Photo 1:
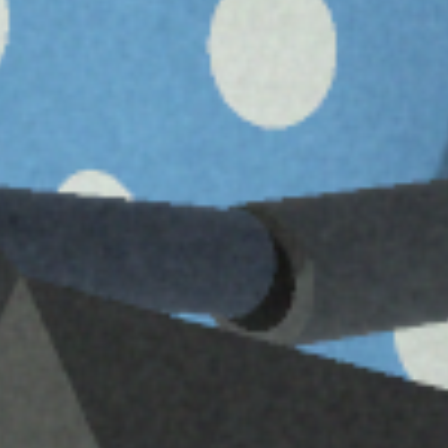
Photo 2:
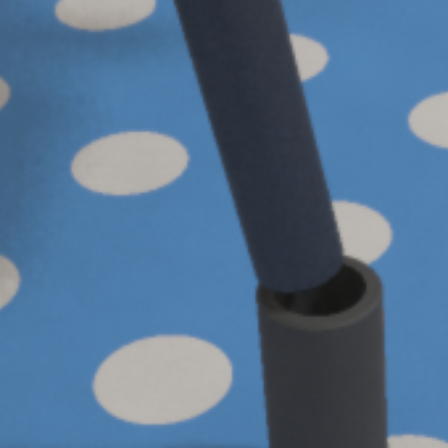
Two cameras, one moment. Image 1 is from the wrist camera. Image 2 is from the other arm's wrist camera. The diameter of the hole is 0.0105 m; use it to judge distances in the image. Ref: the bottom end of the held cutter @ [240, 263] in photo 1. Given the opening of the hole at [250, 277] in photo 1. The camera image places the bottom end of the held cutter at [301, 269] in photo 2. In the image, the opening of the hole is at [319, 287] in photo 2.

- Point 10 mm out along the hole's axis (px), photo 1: [170, 289]
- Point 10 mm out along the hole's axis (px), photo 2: [315, 213]
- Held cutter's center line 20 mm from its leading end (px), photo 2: [260, 121]
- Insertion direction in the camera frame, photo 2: [0.03, 0.80, 0.60]
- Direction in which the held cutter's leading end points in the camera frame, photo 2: [0.18, 0.76, 0.63]
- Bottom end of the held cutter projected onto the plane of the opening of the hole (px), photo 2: [302, 285]
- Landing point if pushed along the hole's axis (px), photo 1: [258, 260]
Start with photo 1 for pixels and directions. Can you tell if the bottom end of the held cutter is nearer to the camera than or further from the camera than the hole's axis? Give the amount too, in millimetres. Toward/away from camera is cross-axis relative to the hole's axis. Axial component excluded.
1.3 mm nearer
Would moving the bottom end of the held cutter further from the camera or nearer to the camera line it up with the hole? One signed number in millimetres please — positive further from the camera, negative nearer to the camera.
1.3
